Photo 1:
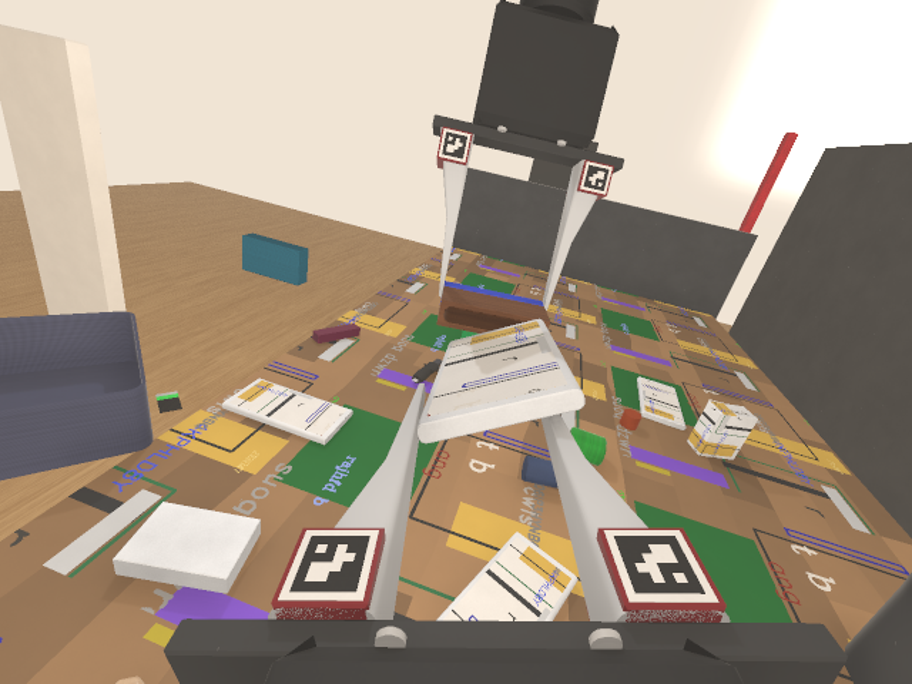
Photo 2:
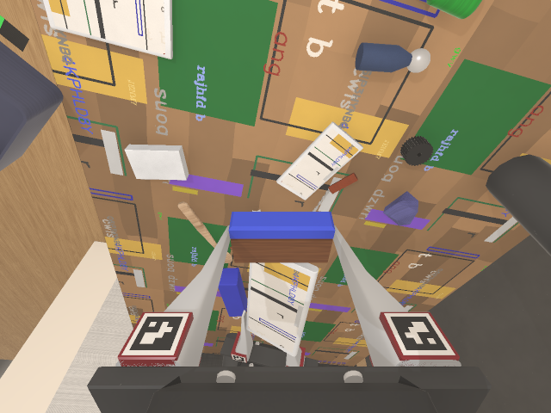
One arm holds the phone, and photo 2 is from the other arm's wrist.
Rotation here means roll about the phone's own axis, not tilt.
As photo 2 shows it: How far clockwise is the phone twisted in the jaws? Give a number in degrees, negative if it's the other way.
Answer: 15

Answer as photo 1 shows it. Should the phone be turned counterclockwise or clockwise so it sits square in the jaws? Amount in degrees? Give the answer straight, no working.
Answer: 15 deg clockwise

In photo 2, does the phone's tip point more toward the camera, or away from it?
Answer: Toward

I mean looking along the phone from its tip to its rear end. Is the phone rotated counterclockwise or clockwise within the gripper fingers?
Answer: Clockwise

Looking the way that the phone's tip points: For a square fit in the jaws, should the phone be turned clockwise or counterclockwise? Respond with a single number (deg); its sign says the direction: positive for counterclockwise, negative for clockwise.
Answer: -15

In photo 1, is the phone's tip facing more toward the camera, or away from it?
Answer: Away
